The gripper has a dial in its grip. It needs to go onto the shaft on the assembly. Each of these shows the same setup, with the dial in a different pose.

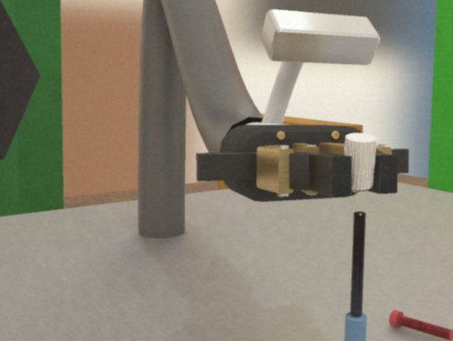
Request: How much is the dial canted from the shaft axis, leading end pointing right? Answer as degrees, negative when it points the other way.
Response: -2

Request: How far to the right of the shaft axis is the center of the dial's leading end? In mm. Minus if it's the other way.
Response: -2

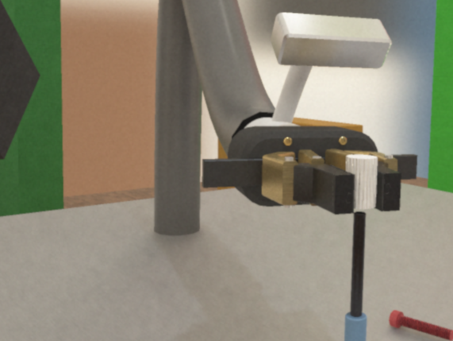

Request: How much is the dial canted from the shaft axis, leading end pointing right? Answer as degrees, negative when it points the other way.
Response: 0

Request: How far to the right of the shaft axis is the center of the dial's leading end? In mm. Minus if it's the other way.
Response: 0

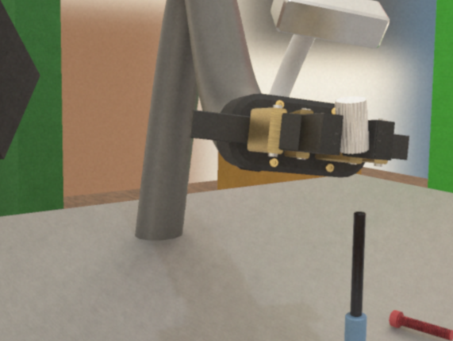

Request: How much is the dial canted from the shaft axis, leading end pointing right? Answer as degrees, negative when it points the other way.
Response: 4

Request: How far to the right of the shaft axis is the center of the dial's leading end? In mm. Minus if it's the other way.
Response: -4

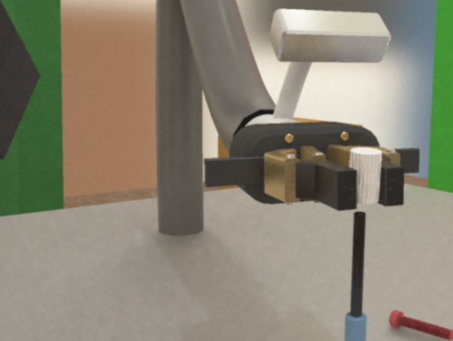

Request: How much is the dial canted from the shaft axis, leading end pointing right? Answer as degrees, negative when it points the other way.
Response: -1

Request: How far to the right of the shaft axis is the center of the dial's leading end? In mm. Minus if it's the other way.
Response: 1

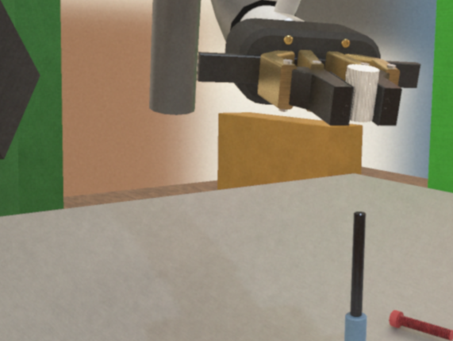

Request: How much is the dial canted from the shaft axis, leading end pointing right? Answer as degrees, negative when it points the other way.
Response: -6

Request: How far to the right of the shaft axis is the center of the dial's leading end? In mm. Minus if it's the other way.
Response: -3
